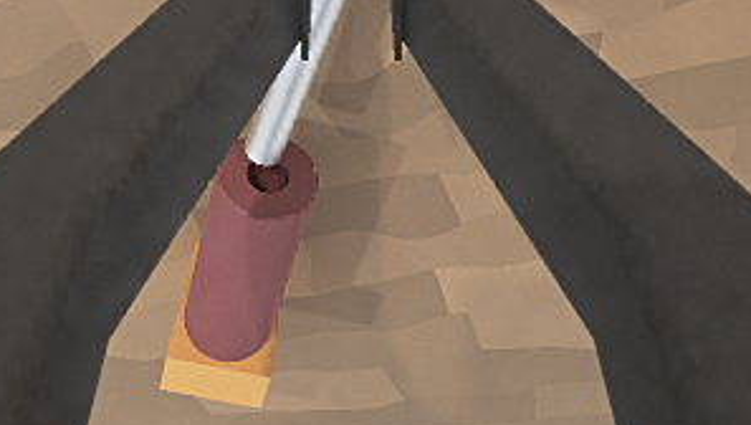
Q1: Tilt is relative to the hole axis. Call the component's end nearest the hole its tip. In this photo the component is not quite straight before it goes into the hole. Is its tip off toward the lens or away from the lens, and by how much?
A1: Toward the lens, 4.4°

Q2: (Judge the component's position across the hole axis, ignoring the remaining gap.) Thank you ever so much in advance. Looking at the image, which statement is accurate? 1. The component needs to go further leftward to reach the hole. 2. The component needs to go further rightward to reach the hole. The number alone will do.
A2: 2

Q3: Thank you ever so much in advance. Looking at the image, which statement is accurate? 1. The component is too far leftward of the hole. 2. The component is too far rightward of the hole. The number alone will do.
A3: 1

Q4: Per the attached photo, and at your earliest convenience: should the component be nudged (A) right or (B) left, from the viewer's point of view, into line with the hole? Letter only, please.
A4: A

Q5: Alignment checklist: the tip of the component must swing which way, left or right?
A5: right

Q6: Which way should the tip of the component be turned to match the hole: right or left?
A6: Right
